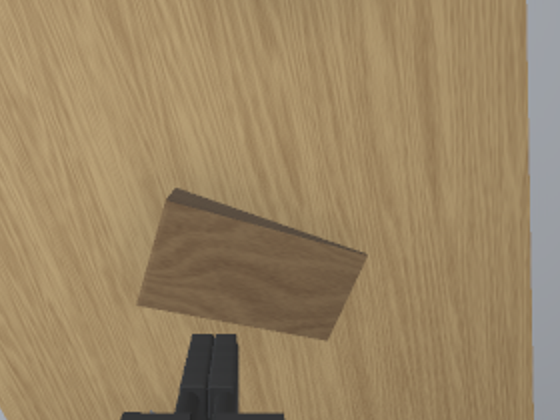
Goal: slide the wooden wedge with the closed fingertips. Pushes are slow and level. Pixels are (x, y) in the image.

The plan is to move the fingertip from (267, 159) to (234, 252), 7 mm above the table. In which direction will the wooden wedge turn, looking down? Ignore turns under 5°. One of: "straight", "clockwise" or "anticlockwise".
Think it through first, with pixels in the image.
In the image, it goes mostly down.
The center of mass is at (229, 266).
The push's line passes through the center of mass.
Pushing down, through the center of mass, slides it with almost no turn.
Answer: straight
